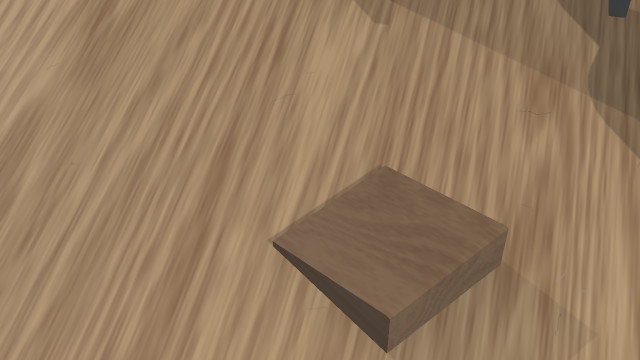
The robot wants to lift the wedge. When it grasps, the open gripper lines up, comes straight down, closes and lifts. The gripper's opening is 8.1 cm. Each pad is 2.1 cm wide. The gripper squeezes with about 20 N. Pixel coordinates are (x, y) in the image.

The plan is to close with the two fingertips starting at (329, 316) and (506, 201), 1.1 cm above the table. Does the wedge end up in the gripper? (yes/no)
yes
